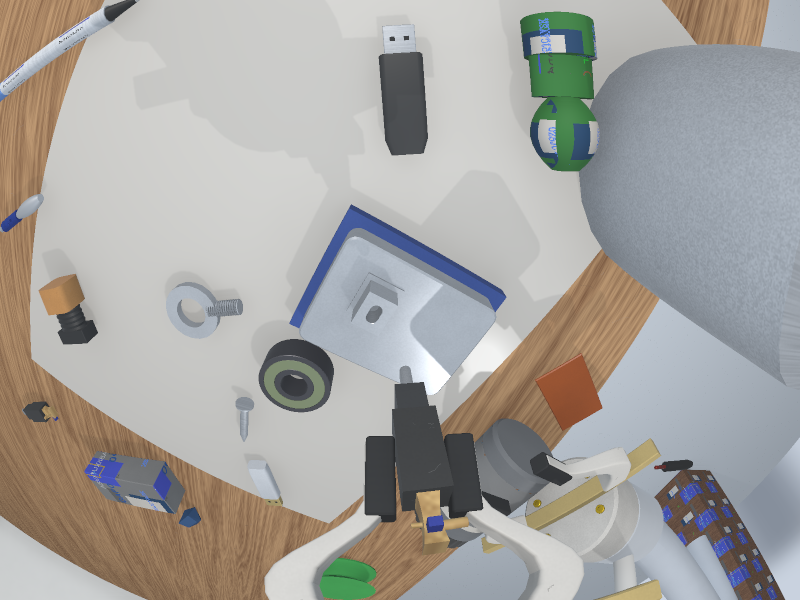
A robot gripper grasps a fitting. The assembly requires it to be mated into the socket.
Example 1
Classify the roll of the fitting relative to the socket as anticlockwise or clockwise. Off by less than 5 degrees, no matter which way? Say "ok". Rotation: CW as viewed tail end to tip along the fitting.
anticlockwise
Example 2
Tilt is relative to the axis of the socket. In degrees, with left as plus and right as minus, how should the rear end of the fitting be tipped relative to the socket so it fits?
+5°
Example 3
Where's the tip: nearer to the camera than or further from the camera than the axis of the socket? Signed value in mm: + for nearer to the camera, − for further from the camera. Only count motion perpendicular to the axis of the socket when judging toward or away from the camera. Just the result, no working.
-7.8
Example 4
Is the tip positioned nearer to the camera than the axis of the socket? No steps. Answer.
no
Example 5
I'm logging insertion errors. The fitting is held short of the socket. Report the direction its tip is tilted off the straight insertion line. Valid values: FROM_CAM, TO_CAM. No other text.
TO_CAM
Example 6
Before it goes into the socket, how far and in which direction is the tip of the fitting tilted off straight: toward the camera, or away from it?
8° toward the camera
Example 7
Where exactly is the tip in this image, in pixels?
(404, 372)
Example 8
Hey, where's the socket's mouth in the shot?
(374, 314)
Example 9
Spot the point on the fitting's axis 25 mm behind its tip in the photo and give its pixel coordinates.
(415, 435)
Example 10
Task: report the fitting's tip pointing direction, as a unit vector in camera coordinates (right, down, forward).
[-0.11, -0.57, 0.81]
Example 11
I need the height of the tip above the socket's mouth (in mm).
24.9
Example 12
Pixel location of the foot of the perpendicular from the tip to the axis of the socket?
(371, 353)
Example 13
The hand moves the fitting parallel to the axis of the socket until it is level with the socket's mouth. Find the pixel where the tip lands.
(402, 332)
